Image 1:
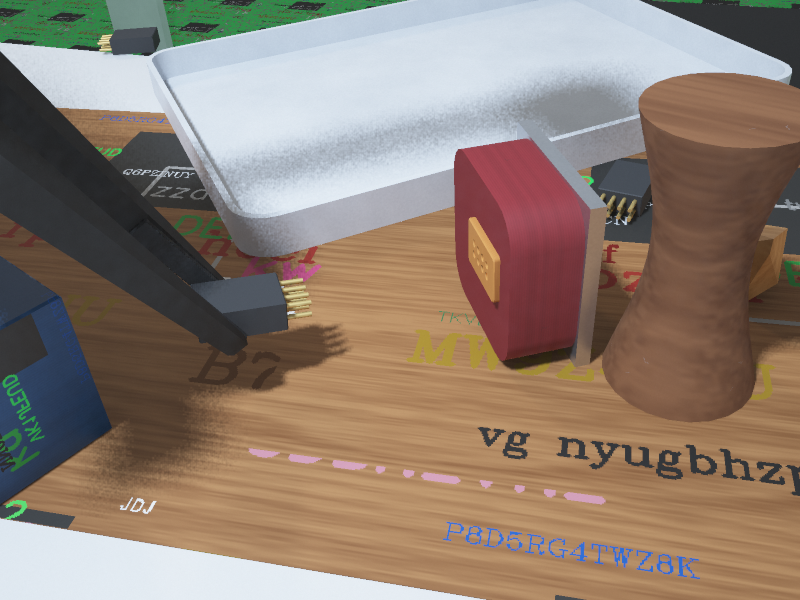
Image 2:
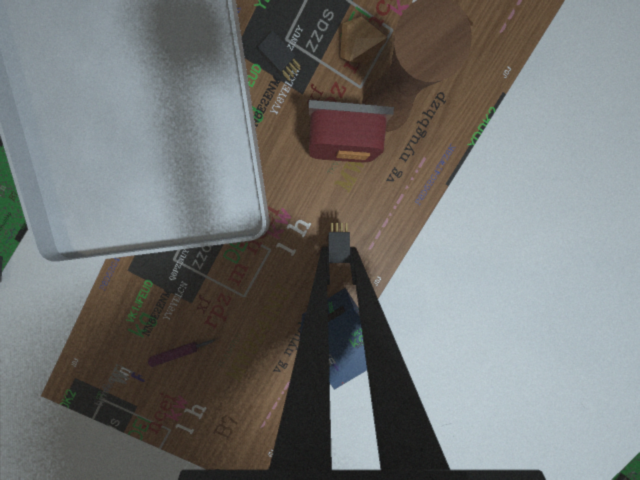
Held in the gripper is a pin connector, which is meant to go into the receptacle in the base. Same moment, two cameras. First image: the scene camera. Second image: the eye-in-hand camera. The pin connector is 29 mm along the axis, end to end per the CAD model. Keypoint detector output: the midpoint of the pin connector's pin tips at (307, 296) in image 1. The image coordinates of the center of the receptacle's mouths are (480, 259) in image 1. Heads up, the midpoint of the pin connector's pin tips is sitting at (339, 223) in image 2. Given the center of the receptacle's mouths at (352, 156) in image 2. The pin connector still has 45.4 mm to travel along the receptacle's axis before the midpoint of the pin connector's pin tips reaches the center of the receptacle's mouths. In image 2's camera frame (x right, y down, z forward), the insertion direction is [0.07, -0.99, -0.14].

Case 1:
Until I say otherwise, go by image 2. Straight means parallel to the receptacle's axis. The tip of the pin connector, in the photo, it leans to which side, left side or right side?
left

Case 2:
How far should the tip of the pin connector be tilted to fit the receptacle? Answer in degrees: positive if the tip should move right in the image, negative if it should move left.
+4°
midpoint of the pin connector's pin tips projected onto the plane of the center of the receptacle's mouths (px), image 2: (344, 158)
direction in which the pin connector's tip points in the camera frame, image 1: [0.95, -0.15, 0.26]
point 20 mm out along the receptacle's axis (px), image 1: (405, 273)

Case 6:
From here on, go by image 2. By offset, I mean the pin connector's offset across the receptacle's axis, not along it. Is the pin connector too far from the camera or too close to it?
Too far from the camera, by 4.7 mm.

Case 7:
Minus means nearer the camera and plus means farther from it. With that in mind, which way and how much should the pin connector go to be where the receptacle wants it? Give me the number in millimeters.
-4.7 mm
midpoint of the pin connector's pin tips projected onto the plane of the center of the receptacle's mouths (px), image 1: (474, 265)
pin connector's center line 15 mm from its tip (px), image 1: (249, 305)
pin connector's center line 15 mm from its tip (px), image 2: (339, 243)
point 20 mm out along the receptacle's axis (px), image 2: (350, 187)

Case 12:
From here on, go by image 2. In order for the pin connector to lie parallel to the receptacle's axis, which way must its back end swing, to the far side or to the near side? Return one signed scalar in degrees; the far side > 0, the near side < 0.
+5

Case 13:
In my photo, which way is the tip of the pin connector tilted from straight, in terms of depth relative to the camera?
Away from the camera

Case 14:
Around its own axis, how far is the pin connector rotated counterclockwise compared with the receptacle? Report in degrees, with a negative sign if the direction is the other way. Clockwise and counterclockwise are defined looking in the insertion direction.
+2

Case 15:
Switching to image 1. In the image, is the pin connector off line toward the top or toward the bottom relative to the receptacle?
Toward the bottom

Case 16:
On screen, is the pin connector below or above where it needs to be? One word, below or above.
below
